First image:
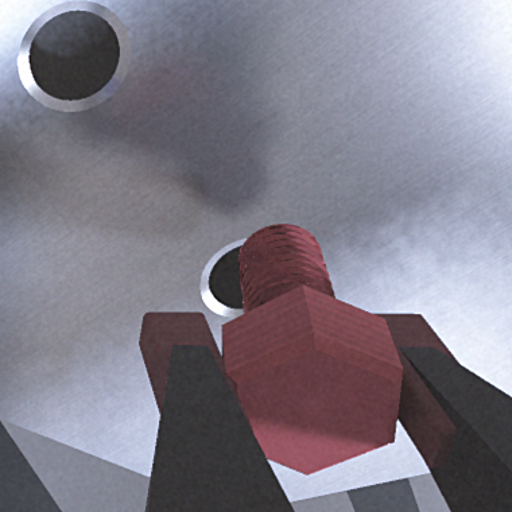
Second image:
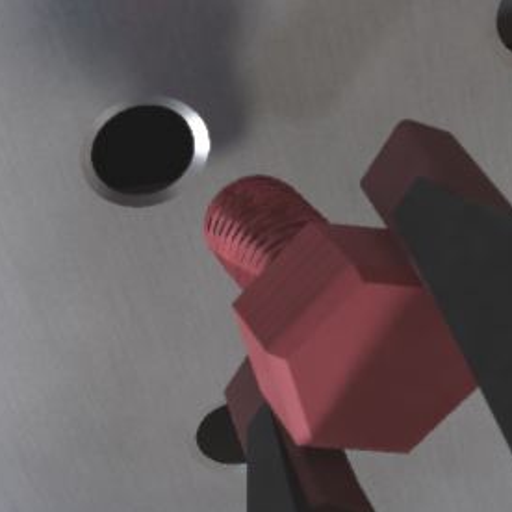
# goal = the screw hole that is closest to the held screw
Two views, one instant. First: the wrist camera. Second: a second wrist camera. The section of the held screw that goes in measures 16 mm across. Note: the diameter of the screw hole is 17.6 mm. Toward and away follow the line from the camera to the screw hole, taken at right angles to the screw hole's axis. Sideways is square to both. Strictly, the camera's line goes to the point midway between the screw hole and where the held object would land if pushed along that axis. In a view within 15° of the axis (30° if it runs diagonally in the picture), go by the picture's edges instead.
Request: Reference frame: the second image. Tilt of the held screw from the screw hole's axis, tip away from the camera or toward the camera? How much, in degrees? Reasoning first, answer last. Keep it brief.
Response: If it were straight, the held screw would be seen about 36° from end-on
It's seen about 29° from end-on
Its tail end leans 36 - 29 = 7° toward the camera, so its tip points away from the camera
Final answer: away, 7°
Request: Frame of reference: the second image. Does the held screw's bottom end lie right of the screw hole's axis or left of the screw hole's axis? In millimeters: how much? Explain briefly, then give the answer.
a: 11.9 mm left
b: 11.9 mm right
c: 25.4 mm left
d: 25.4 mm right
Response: Tip at (251, 219), screw hole at (143, 153)
Gap along the axis ≈ 15.7 mm
Pushed straight in, it lands at (228, 170)
Its miss has a component of 72.6 px right
Scale that way ≈ 6.1 px/mm
Offset = 72.6 / 6.1 = 11.9 mm
Final answer: b
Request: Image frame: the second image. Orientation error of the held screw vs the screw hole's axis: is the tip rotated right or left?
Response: left
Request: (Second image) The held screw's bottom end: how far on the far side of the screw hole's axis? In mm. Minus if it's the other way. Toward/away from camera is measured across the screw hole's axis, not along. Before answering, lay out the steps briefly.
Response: The second image: tip at (251, 219), screw hole at (143, 153)
The first image: tip at (278, 256), screw hole at (249, 278)
Let g be the gap along the axis, d the offset away from the second image's camera, and s the offset to the right in the second image
s ≈ 11.9 mm
In the second image it looks 15.5 mm out along the axis: 0.51 g + 0.86 d - 0.05 s = 15.5
In the first image it looks -1.5 mm out along the axis: 0.6 g - 0.16 d - 0.79 s = -1.5
Solving: g = 15.7 mm, d = 9.4 mm
Final answer: 9.4
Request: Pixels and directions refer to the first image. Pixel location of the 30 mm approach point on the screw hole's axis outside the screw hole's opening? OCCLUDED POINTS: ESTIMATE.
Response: (291, 360)
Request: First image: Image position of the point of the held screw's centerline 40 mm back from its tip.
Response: (304, 379)
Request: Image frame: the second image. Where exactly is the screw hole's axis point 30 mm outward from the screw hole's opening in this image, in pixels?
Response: (177, 251)
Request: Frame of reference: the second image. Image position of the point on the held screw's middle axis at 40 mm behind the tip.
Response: (356, 335)
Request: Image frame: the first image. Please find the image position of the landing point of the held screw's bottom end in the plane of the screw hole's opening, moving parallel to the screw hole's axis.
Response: (256, 219)
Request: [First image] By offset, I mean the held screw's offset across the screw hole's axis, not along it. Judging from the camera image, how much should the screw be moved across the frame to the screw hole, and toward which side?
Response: 7.3 mm toward the left
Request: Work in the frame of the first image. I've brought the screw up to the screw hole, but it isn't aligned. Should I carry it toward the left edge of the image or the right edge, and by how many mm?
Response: The left edge, 7.3 mm
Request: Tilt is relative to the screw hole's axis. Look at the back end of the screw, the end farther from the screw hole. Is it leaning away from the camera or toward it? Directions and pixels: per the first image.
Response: Toward it
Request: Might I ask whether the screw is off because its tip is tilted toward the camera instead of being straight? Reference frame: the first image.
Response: No
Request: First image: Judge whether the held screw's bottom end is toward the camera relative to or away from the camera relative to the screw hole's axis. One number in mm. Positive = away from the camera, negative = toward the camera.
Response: -13.3
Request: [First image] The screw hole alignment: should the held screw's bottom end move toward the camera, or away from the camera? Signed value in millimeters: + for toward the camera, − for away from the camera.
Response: -13.3
